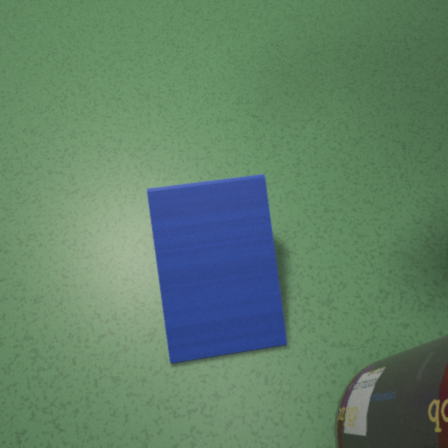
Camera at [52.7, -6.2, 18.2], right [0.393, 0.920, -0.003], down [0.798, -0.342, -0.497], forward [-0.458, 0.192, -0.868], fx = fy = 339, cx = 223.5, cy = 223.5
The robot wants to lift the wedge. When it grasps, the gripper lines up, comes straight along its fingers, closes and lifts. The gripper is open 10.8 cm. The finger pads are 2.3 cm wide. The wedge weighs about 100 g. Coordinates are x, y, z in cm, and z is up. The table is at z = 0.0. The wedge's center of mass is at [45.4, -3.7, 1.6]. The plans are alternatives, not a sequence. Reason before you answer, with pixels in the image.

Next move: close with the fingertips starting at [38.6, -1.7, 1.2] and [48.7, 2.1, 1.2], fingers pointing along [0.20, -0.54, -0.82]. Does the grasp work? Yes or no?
Open fingertips: [203, 158] and [338, 269]
Their height above the table: 1.2 cm
Way in: clear.
The fingers overlap it by 1.0 cm from their tips.
They only catch its edge, so the first finger pushes it aside.
Answer: No

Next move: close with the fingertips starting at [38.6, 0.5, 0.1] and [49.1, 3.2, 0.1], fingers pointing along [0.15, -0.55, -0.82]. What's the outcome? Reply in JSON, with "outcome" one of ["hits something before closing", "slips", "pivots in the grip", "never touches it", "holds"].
Open fingertips: [233, 159] and [352, 275]
Their height above the table: 0.1 cm
Way in: a finger hits the table at [367, 264].
Answer: {"outcome": "hits something before closing"}
